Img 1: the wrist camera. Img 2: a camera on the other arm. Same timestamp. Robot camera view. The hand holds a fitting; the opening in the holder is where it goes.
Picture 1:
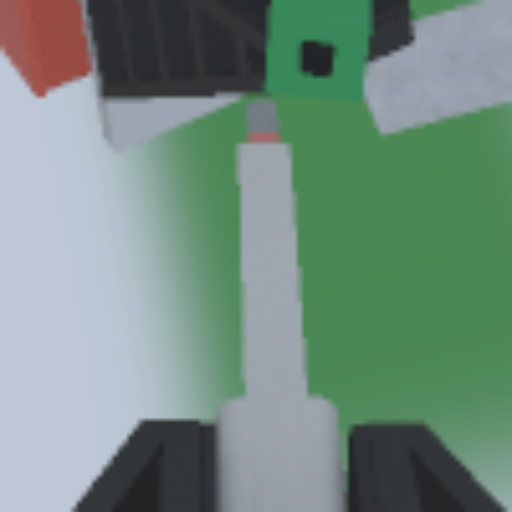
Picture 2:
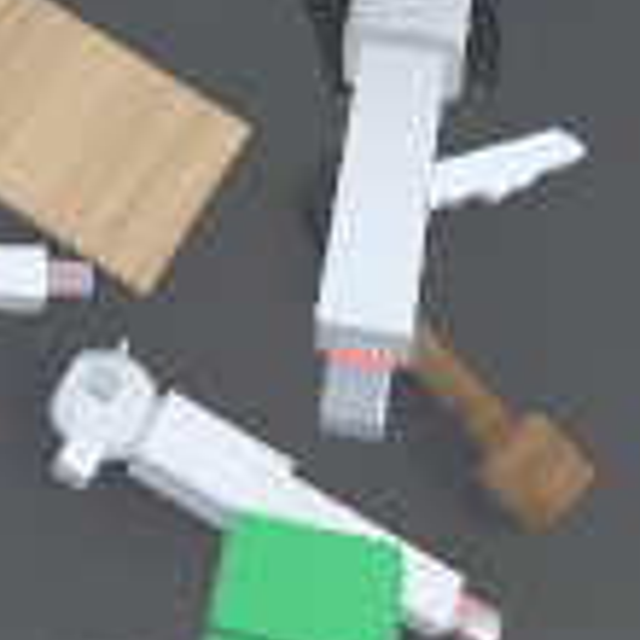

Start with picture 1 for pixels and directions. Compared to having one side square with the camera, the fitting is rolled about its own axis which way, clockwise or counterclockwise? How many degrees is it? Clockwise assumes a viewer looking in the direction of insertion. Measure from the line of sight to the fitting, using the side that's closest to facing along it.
Hard to tell from this view: probably between 28 deg clockwise and 12 deg counterclockwise. A closer look or another angle would help.
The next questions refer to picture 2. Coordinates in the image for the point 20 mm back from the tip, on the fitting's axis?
(386, 183)
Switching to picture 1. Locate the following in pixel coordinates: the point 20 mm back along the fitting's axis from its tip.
(270, 298)
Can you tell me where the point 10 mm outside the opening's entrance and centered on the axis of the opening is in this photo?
(312, 137)
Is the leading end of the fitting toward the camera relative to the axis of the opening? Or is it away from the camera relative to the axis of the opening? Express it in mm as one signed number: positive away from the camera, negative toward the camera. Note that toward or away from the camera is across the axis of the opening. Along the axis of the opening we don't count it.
+1.4
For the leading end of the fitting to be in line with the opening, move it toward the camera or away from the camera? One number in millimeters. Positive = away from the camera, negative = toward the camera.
-1.4
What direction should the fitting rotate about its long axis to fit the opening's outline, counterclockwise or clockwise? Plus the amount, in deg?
Unclear from this view: probably between 14 deg clockwise and 14 deg counterclockwise. A closer look or another angle would help.
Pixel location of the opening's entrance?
(316, 59)
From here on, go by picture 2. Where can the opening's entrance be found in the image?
(319, 543)
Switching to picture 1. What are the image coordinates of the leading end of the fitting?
(261, 115)
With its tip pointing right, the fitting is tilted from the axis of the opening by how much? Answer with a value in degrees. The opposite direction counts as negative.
-6
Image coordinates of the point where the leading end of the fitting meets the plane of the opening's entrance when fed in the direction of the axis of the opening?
(266, 63)
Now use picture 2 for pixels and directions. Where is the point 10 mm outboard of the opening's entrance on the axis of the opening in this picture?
(343, 402)
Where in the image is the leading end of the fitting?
(350, 428)
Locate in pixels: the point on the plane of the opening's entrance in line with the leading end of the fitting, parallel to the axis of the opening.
(334, 529)
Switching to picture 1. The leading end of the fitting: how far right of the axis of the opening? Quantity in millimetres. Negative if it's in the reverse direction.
-5.2
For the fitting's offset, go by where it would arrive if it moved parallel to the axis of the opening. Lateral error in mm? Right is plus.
-5.2 mm
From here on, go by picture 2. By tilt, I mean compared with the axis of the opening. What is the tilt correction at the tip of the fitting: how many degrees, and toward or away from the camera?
6° away from the camera
